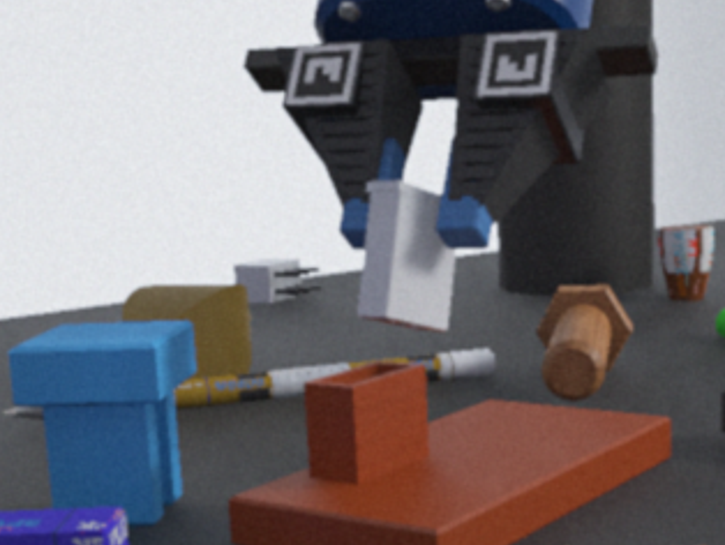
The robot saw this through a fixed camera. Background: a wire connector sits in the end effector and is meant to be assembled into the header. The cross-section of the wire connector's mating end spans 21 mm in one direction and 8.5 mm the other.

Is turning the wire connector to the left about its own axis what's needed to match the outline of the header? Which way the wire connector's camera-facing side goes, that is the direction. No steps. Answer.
No

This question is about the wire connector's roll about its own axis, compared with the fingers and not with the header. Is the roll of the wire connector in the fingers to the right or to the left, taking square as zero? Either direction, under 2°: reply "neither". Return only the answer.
Left

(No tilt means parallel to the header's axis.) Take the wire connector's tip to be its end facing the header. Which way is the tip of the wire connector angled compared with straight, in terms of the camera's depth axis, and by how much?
Toward the camera, 14.0°

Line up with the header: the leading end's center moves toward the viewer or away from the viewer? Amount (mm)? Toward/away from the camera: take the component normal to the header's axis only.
Hard to tell from this view: somewhere between 15.0 mm toward and 4.0 mm toward. A closer look or another angle would help.

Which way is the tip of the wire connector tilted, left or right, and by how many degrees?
Left, 9.4 degrees

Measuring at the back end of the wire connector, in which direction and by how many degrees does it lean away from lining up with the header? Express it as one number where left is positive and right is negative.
-9.4°
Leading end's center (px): (402, 324)
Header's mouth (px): (365, 373)
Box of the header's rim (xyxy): [317, 362, 412, 384]
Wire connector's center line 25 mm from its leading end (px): (415, 209)
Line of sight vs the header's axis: 79.0°
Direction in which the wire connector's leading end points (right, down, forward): [-0.11, 0.99, -0.07]
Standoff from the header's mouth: 9.1 mm
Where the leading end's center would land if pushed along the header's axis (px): (404, 366)
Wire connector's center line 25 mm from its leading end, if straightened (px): (396, 207)
